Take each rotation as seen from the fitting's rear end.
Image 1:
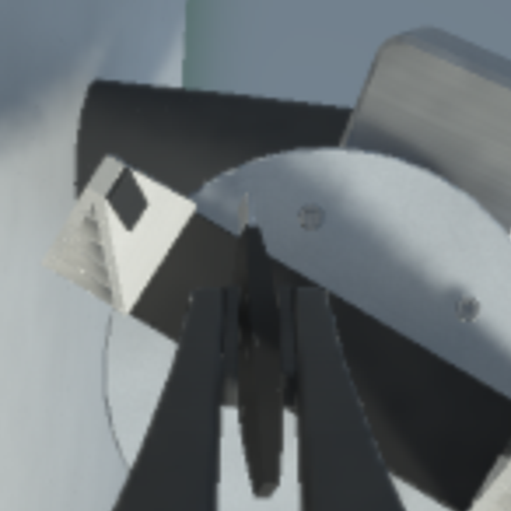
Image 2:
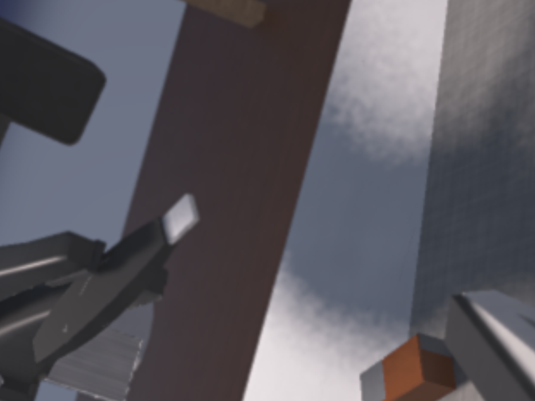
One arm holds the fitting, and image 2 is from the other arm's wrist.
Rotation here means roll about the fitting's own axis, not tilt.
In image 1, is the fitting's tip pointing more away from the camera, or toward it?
away

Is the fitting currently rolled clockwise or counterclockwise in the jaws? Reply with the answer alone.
clockwise

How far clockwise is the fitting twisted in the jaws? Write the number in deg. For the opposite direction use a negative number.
18
